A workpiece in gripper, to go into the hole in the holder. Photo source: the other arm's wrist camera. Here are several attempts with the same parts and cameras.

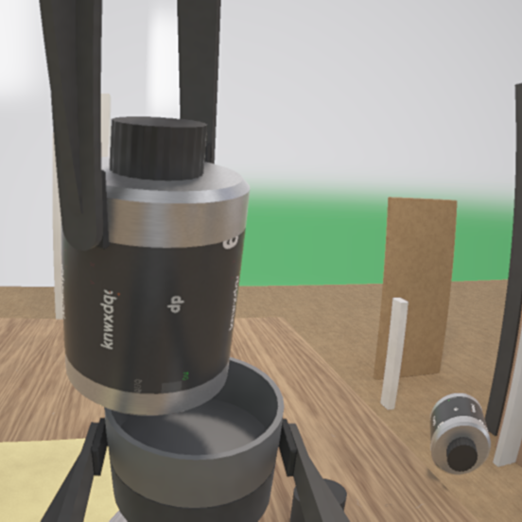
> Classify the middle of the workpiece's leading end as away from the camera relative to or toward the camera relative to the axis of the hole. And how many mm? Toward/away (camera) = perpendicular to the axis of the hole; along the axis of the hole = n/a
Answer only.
away, 6 mm
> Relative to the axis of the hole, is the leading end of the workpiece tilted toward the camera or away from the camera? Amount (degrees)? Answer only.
away, 1°
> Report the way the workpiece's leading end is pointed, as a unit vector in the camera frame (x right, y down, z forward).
[-0.08, 0.94, 0.34]

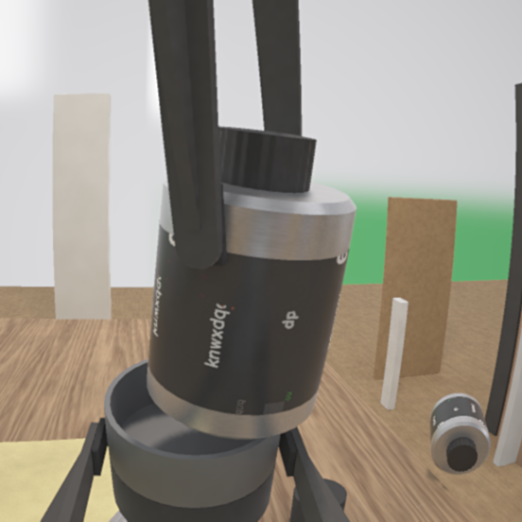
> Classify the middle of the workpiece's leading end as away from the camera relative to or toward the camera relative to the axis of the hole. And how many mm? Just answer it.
toward, 2 mm
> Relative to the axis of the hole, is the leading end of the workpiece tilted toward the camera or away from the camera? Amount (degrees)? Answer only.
toward, 4°
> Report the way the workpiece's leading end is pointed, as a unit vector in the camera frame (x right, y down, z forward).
[-0.10, 0.95, 0.28]

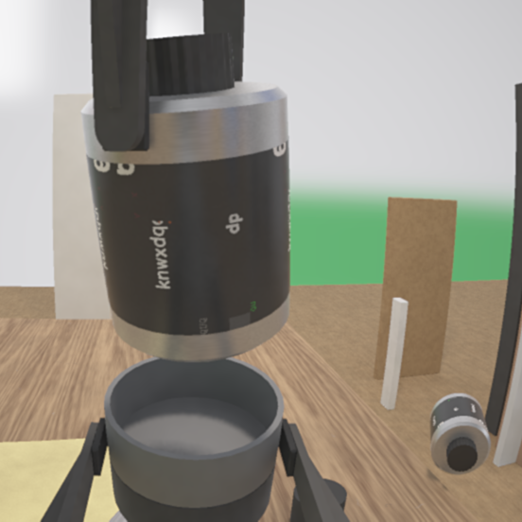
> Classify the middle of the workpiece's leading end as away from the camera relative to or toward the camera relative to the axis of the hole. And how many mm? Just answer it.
away, 2 mm
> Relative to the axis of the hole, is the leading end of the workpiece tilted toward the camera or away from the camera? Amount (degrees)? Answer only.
away, 3°
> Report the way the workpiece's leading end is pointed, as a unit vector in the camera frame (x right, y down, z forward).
[0.07, 0.92, 0.39]

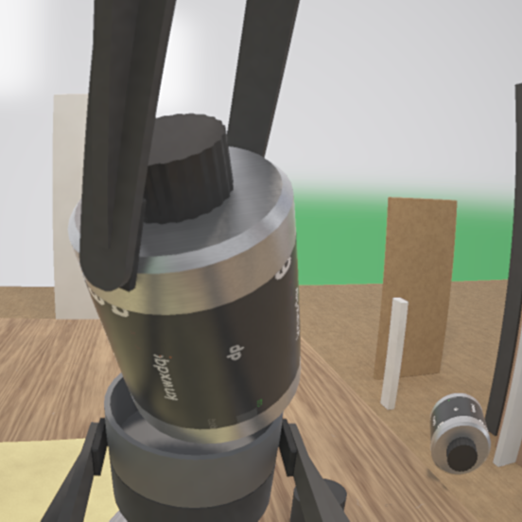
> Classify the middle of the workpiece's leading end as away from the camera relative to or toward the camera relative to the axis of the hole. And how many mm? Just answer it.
toward, 1 mm
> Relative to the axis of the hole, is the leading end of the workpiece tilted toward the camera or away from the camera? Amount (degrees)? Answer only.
away, 17°
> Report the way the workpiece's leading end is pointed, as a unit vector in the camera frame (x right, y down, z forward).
[0.16, 0.79, 0.59]

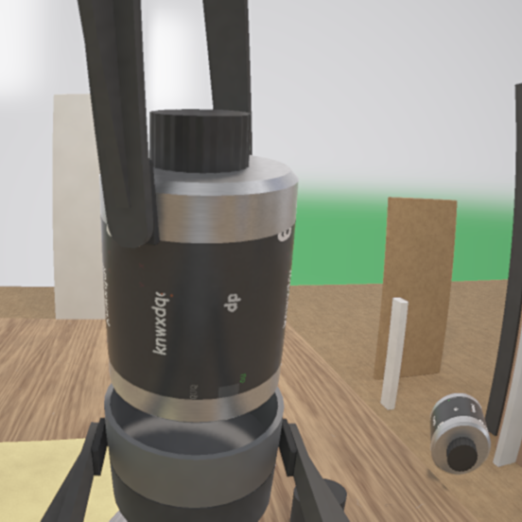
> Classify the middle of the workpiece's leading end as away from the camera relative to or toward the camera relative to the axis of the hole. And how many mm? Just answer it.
0 mm
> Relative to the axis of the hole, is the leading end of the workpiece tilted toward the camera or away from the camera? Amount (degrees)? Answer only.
0°
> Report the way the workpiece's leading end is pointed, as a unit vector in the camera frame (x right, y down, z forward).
[-0.02, 0.94, 0.34]

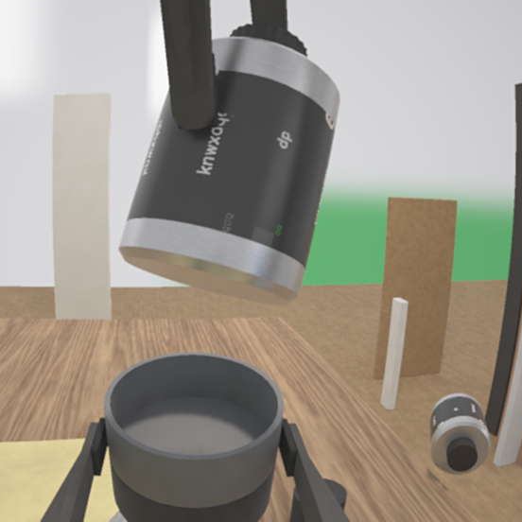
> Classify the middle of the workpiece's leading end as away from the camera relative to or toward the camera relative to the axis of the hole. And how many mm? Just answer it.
toward, 1 mm
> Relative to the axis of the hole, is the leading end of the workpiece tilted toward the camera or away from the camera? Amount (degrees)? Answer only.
toward, 29°
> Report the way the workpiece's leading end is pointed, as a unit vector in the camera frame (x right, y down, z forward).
[-0.26, 0.95, -0.16]

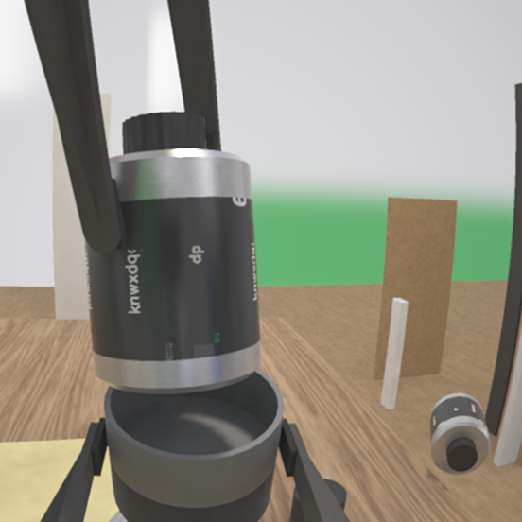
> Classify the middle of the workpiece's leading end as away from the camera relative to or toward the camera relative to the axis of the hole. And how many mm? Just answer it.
away, 2 mm
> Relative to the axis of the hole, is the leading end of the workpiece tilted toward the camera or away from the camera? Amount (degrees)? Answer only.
toward, 19°
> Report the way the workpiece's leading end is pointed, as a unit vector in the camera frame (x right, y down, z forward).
[0.06, 1.00, 0.01]

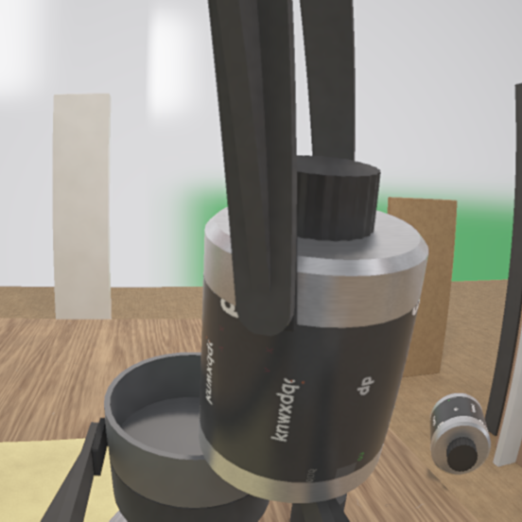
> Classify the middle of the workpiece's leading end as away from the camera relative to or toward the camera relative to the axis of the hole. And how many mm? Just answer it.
toward, 16 mm
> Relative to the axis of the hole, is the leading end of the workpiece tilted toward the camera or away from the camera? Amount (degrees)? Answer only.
0°
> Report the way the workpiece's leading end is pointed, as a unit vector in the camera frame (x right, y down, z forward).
[-0.02, 0.94, 0.34]
